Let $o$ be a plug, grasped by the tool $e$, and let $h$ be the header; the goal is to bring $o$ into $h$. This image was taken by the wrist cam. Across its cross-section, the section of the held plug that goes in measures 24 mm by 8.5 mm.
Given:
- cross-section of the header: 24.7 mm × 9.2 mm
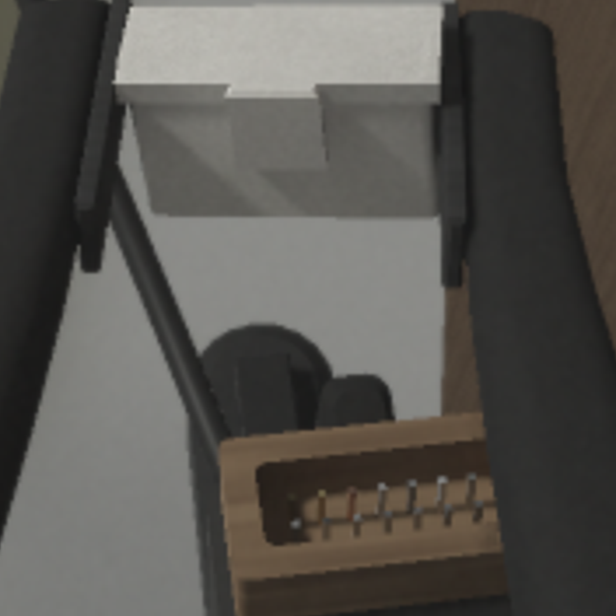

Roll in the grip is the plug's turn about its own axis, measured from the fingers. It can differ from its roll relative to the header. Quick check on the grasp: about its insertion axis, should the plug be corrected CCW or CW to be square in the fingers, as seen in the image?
CCW
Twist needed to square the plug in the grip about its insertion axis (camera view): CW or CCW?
CCW
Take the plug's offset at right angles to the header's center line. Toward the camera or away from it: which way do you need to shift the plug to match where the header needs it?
Away
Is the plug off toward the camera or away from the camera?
toward the camera
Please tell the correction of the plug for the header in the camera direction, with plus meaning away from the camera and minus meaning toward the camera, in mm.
+1.5 mm
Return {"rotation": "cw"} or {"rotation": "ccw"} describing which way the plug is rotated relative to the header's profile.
{"rotation": "cw"}
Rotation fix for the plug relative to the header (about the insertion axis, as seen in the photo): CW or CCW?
CCW
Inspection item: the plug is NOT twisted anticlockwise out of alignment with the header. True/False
True
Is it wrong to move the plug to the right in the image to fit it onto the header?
No
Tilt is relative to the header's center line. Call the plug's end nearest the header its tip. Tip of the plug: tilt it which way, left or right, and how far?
5.9° to the left
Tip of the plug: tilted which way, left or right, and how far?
5.9° to the right
